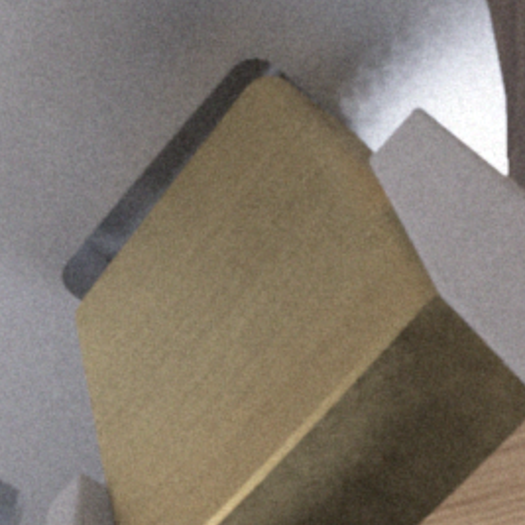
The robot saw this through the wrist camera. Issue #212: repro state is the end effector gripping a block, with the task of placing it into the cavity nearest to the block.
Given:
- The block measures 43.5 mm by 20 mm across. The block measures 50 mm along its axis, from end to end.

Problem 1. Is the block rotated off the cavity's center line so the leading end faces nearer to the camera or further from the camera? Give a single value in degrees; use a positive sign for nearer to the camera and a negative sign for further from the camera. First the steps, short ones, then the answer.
Leading end at [217, 234]
30 mm back along its center line: [285, 370]
If it were straight, that would be at [231, 364]
The difference has a component of 13.7 px further from the camera
At about 7.83 px/mm, that's 13.7 / 7.83 = 1.7 mm
Its rear end leans asin(1.7 / 30) = 3° that way, so its leading end points nearer to the camera
Answer: +3
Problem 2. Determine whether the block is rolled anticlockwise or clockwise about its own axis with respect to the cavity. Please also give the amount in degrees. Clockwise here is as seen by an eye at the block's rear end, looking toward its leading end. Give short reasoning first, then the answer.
Across its leading end, its midline runs from [125, 348] to [318, 109]
Matched to the cavity, that would run from [122, 346] to [321, 112]
So it's rolled about 2° anticlockwise
Answer: Anticlockwise, 2 deg
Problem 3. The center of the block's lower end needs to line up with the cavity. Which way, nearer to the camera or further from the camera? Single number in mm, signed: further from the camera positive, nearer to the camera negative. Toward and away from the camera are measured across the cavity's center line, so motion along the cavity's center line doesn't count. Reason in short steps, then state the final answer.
Leading end at [217, 234], cavity at [203, 213]
Gap along the axis ≈ 5.6 mm
Pushed straight in, it lands at [216, 216]
Its miss has a component of 4.2 px further from the camera
Scale that way ≈ 6.53 px/mm
Offset = 4.2 / 6.53 = 0.6 mm
Answer: -0.6
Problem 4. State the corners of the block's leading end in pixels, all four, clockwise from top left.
[263, 69], [368, 147], [178, 374], [69, 320]
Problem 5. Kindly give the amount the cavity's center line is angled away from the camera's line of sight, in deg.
25 deg
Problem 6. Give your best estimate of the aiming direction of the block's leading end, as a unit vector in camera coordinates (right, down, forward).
[-0.19, -0.51, 0.84]
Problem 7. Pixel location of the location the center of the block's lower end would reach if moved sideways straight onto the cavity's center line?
[205, 231]
